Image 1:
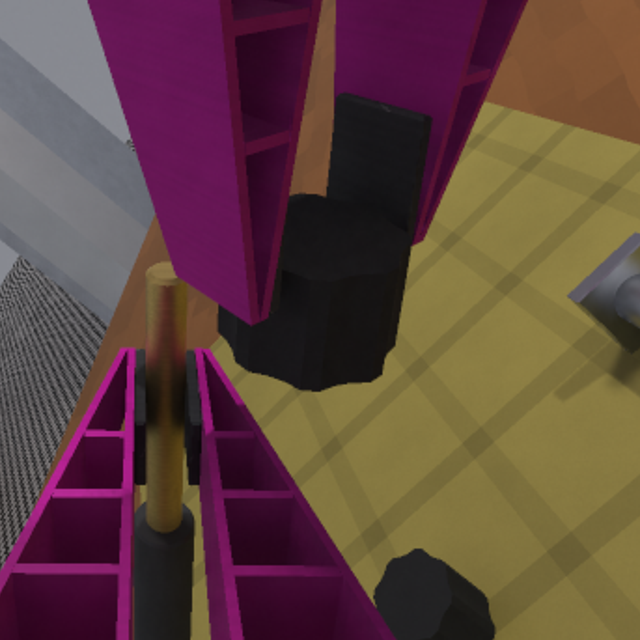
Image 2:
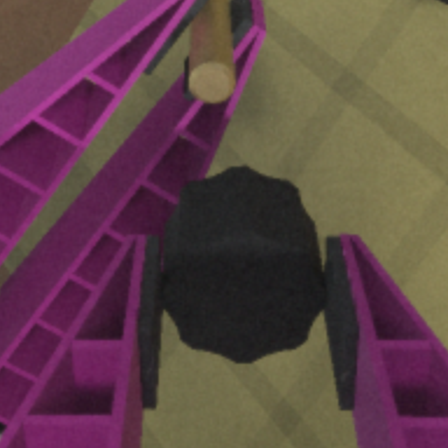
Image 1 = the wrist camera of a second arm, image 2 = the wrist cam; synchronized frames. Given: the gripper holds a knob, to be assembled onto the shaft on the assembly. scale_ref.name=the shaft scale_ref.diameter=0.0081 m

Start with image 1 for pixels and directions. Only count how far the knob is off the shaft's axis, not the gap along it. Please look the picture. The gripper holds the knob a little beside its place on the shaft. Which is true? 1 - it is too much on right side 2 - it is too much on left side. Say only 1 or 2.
1

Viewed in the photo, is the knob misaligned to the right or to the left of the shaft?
Right

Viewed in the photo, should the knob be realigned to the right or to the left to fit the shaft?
Left

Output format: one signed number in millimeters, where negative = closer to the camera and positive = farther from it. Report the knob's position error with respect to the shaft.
-17.9
